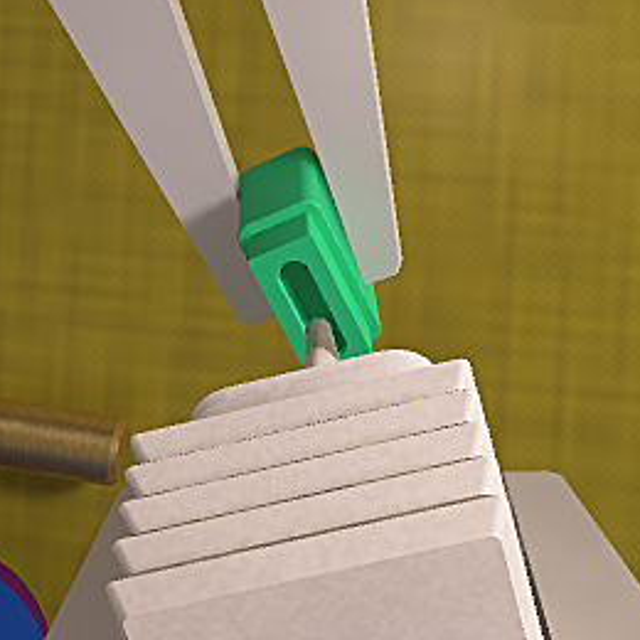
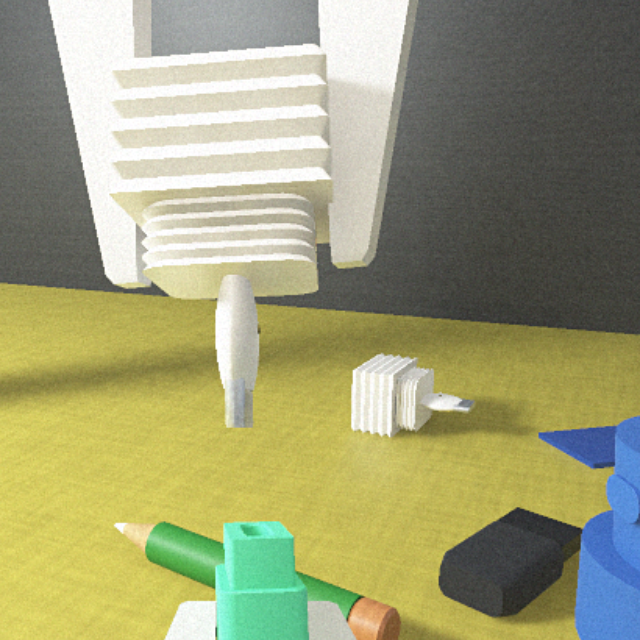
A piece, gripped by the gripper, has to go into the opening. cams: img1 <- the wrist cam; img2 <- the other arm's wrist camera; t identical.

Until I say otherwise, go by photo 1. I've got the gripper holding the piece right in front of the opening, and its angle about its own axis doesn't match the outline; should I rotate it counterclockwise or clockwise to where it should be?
Rotate it 10° counterclockwise.

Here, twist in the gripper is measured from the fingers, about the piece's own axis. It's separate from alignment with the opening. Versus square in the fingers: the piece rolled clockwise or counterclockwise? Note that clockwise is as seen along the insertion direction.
Counterclockwise

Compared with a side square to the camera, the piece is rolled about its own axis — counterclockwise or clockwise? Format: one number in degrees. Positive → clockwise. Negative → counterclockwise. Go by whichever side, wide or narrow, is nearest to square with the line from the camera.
-10

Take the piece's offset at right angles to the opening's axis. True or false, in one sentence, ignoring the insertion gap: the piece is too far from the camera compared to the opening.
False, it is not too far from the camera.

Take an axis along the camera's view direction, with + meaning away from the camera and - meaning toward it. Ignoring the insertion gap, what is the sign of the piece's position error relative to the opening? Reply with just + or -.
-
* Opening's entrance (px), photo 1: (311, 310)
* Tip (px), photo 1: (329, 367)
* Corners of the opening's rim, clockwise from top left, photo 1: (275, 270), (300, 259), (347, 350), (322, 360)
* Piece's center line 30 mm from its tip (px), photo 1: (346, 551)
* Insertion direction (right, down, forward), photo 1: [0.00, -0.30, 0.95]
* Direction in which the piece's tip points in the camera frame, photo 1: [0.00, -0.30, 0.95]
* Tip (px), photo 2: (240, 427)
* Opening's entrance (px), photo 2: (256, 529)
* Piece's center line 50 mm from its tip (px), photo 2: (231, 110)
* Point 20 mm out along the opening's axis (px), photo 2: (252, 393)
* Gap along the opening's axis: 14.9 mm
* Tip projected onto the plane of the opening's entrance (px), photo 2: (242, 530)
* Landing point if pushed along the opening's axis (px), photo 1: (324, 300)

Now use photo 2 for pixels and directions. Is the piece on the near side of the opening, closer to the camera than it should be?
Yes

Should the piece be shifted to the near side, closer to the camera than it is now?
No
